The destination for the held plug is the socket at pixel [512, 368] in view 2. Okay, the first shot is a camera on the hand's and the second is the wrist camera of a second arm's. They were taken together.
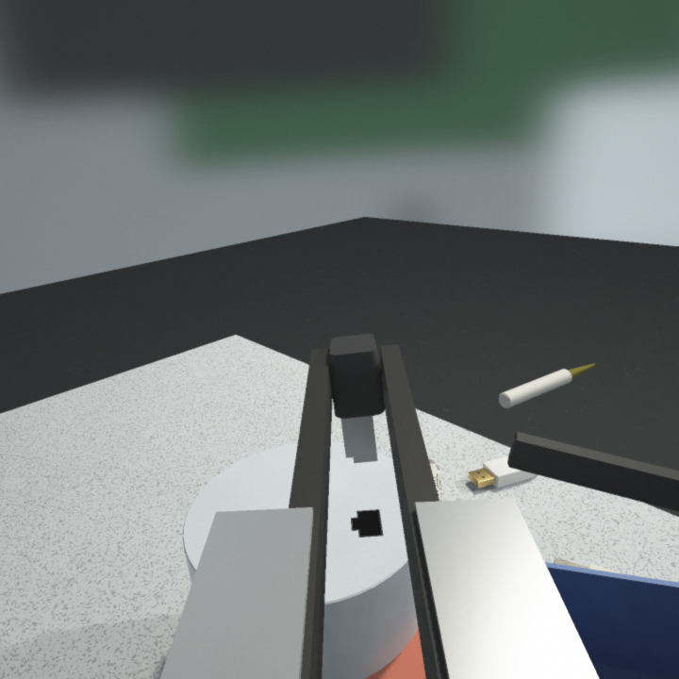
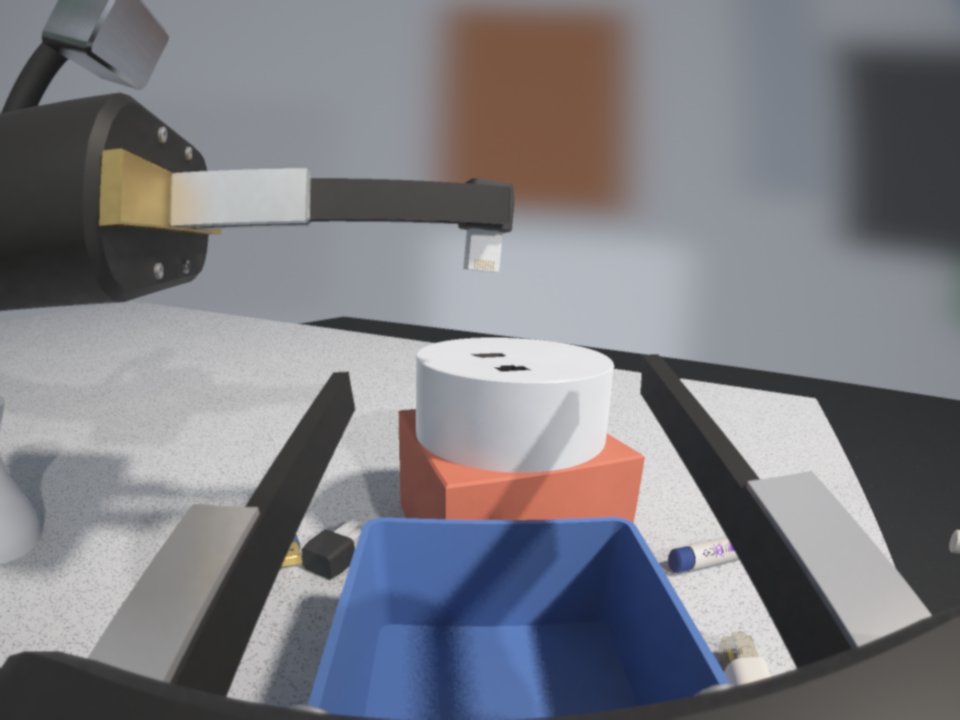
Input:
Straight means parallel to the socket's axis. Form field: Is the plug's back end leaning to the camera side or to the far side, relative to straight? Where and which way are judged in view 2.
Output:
The back end leans 5° to the far side.
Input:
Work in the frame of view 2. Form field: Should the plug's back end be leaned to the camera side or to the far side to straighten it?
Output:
The back end should be leaned 5° to the camera side.
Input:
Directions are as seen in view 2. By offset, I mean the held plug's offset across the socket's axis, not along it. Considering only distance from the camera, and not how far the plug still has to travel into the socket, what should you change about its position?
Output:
Move it farther from the camera
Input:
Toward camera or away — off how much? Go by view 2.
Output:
4 mm toward the camera.
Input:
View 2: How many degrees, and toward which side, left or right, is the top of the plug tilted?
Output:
3 degrees, right
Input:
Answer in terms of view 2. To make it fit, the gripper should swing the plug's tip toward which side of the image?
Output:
Right
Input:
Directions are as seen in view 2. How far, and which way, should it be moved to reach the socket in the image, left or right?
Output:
13 mm right
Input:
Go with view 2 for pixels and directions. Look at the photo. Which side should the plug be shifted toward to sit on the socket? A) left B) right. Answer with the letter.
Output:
B
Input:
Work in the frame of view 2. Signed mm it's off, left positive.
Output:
13 mm
